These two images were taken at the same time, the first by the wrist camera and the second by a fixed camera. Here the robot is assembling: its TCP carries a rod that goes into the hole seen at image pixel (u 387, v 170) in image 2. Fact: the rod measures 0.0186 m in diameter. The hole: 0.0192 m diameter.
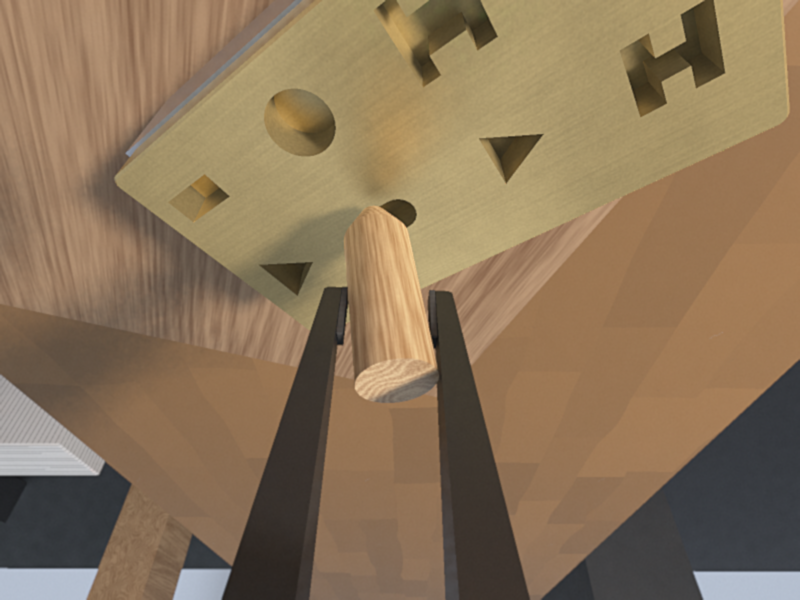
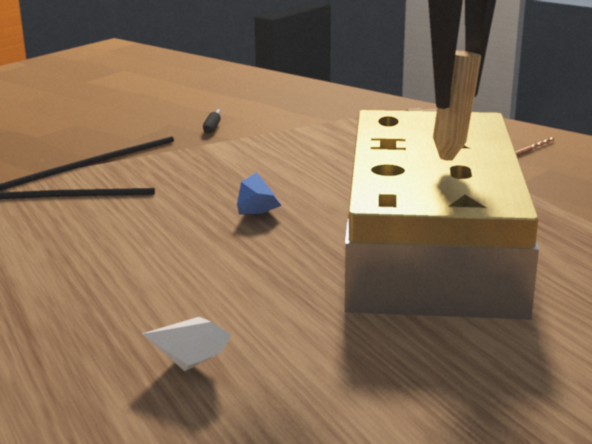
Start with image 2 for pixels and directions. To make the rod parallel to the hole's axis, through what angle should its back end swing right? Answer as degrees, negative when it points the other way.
-5.6

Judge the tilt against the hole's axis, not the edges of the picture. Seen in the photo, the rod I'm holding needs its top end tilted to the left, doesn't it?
Yes

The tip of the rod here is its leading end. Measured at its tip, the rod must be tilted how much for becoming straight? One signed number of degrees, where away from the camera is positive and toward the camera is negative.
+5.9°
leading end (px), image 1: (372, 215)
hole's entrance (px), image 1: (300, 124)
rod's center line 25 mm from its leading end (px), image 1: (381, 275)
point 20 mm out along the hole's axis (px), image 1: (287, 164)
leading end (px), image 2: (446, 159)
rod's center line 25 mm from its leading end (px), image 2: (453, 114)
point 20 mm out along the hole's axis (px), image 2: (389, 135)
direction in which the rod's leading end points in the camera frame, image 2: [-0.10, 0.94, 0.32]
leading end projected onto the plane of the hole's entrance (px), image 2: (445, 170)
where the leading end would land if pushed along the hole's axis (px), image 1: (373, 202)

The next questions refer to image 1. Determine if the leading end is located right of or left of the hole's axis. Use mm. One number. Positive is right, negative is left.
24.6
